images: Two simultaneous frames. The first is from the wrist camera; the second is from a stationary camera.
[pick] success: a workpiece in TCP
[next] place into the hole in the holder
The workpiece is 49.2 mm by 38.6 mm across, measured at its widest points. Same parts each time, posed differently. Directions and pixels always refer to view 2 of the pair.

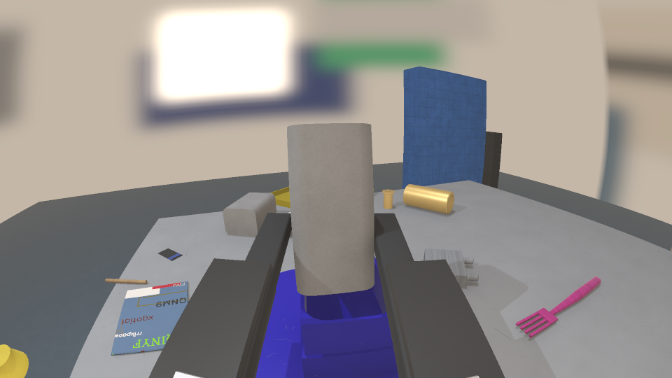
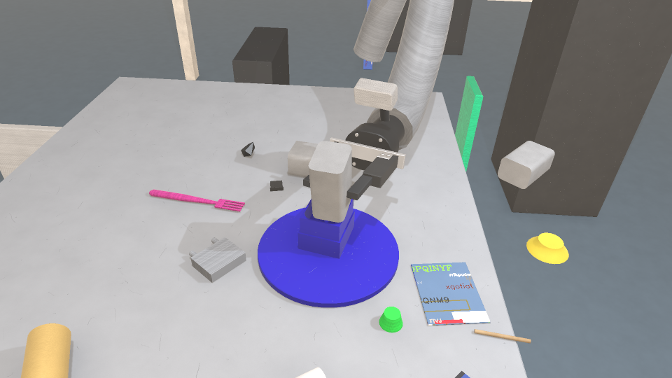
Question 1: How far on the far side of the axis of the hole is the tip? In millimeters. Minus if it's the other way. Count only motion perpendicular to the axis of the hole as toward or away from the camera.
-4.8

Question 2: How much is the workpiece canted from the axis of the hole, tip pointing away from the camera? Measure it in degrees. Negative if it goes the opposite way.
9

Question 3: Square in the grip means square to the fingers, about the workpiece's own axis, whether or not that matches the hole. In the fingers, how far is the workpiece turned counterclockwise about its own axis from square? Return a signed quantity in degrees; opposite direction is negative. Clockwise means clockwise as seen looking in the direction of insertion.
9

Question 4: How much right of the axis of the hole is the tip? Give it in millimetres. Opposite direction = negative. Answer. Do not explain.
6.0

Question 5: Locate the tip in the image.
(332, 205)

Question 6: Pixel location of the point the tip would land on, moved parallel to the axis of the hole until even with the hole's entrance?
(332, 209)

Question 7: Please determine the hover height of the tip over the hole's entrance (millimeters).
6.8 mm

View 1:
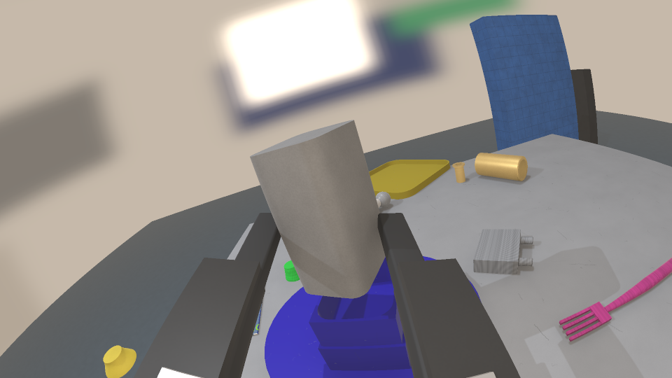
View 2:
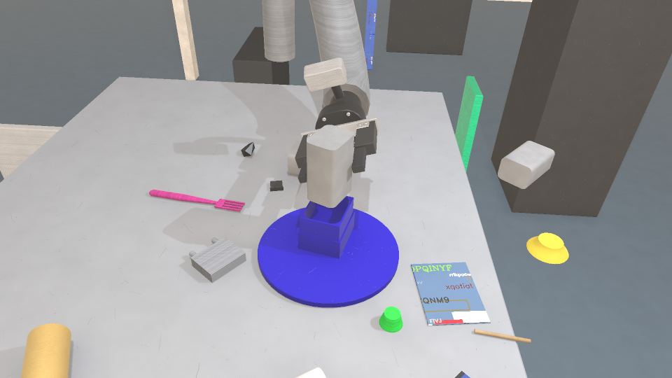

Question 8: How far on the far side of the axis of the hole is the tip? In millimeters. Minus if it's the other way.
3.8

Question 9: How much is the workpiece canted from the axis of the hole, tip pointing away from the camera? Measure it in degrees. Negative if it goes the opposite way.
0

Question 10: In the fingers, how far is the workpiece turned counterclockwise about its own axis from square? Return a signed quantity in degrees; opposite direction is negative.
-26

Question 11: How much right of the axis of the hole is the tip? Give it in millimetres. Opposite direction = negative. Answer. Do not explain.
2.1

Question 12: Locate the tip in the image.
(329, 193)

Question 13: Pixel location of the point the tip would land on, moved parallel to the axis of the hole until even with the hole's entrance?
(329, 205)

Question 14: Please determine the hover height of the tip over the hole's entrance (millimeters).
18.1 mm

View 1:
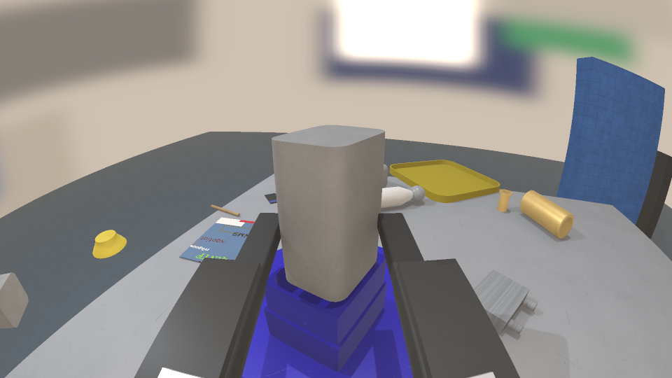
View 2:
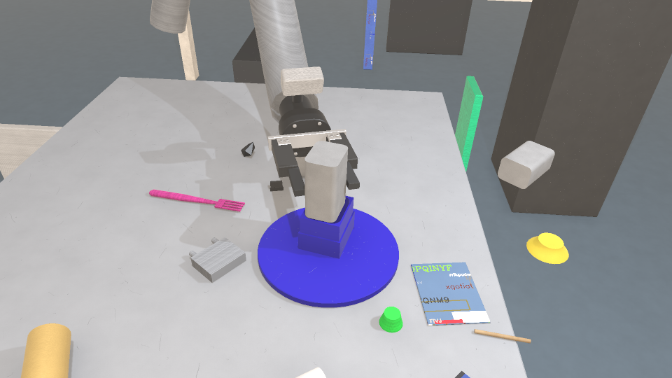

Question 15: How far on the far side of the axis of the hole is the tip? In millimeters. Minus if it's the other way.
-1.6

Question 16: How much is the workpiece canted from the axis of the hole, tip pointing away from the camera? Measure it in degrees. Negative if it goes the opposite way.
0

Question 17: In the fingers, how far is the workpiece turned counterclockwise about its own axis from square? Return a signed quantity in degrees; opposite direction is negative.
-32

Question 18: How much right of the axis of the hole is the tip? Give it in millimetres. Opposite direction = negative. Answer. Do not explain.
-2.5

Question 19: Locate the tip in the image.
(325, 207)

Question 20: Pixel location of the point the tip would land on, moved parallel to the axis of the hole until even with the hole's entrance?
(325, 208)

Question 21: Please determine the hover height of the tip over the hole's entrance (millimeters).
0.3 mm

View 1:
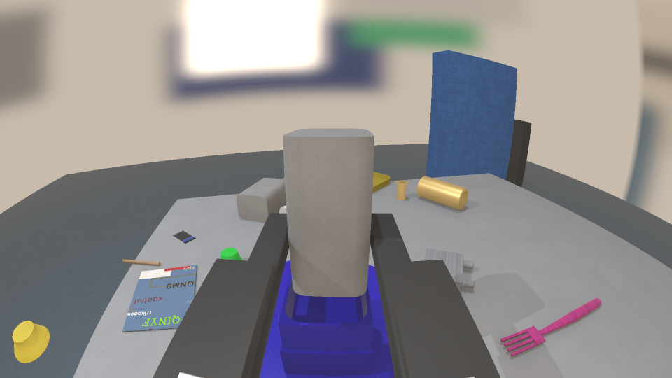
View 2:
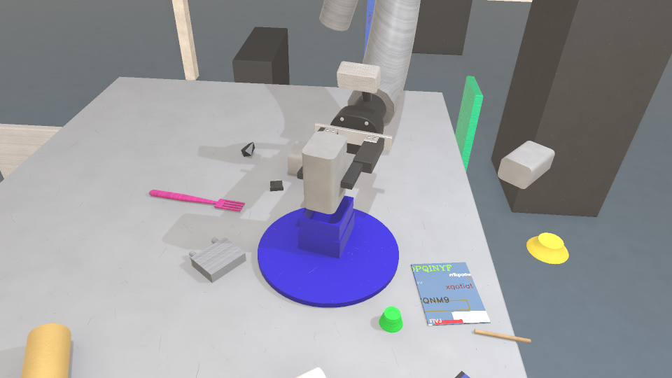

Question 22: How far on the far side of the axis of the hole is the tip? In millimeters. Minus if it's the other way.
-0.7

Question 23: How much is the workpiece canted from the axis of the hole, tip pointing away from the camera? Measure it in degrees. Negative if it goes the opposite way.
3

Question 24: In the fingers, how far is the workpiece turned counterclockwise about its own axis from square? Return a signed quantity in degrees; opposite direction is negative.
-2

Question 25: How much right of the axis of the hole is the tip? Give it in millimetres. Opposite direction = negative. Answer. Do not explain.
-2.9

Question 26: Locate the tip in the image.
(325, 198)

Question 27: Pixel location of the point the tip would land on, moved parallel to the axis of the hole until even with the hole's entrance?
(325, 207)

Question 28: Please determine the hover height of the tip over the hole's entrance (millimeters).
13.4 mm

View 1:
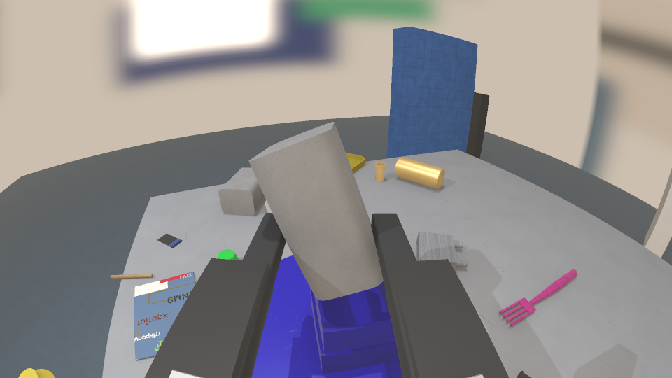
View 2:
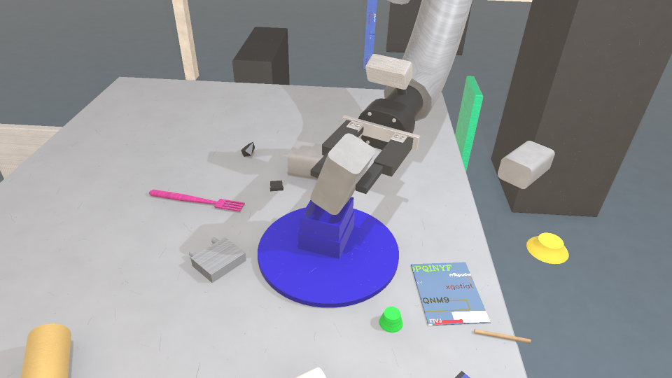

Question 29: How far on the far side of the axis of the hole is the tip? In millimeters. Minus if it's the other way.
-1.7

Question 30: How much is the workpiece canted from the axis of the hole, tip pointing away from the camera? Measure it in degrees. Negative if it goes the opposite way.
16

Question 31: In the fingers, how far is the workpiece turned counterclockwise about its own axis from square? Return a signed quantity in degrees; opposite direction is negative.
-1

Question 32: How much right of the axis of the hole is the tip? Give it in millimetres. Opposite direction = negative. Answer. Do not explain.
5.1

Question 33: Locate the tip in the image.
(332, 195)

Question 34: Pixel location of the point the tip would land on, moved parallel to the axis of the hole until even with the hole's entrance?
(331, 208)

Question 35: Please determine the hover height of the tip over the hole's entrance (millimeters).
19.8 mm
